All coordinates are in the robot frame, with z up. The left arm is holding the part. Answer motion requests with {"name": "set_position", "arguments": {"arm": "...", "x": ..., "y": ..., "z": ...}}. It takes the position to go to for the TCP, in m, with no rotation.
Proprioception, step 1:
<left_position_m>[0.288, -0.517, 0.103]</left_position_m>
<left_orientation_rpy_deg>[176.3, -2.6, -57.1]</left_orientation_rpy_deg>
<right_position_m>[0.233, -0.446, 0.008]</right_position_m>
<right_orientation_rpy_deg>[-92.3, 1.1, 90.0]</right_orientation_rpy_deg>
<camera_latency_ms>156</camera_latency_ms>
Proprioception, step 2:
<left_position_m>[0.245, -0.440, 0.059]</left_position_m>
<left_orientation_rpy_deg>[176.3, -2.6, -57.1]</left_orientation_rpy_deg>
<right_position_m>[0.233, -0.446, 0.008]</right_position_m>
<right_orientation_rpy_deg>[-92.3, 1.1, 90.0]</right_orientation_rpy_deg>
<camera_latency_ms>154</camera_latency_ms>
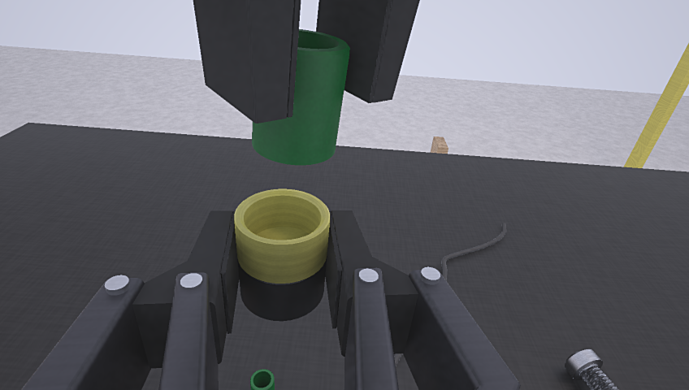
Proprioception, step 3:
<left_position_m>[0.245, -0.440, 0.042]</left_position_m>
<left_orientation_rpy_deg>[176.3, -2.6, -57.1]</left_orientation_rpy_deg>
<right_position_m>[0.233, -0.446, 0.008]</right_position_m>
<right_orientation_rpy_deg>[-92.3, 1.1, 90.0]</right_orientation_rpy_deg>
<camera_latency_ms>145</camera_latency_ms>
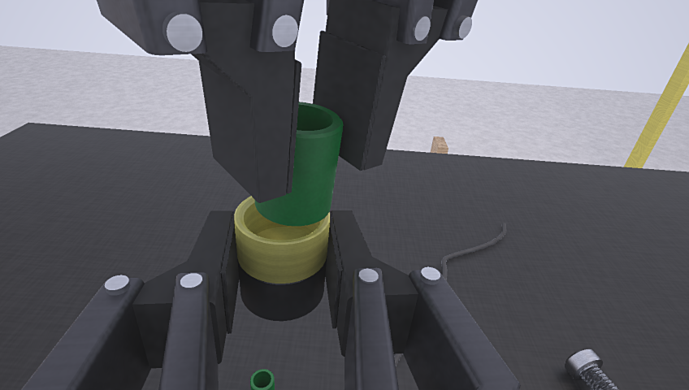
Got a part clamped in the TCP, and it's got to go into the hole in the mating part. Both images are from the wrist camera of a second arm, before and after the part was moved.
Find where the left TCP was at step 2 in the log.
[0.245, -0.440, 0.059]
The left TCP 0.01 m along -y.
{"name": "set_position", "arguments": {"arm": "left", "x": 0.245, "y": -0.450, "z": 0.042}}
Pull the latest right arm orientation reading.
[-92.3, 1.1, 90.0]
